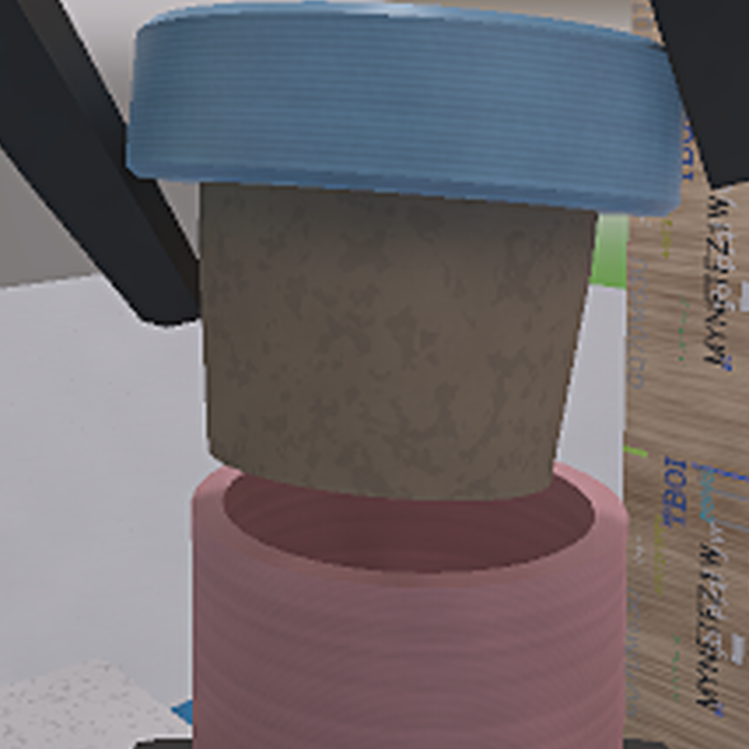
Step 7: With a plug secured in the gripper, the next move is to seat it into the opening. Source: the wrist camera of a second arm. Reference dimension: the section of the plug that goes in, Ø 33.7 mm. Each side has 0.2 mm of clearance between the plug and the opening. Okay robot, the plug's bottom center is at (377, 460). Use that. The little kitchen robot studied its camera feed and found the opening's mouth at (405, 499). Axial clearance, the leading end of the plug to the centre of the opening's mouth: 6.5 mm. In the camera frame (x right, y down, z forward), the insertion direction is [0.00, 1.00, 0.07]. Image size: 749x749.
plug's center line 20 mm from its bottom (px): (393, 228)
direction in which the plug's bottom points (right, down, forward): [-0.08, 1.00, -0.06]
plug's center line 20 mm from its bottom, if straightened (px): (378, 229)
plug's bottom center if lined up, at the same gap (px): (406, 430)
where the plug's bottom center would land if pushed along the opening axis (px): (377, 535)
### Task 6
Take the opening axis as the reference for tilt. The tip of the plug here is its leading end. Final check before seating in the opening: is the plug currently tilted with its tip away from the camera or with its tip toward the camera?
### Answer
It is tilted with its tip 8° toward the camera.
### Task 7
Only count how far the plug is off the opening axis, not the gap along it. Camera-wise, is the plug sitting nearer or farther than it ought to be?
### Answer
nearer
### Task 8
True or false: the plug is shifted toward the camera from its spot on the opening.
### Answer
True
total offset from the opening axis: 10 mm
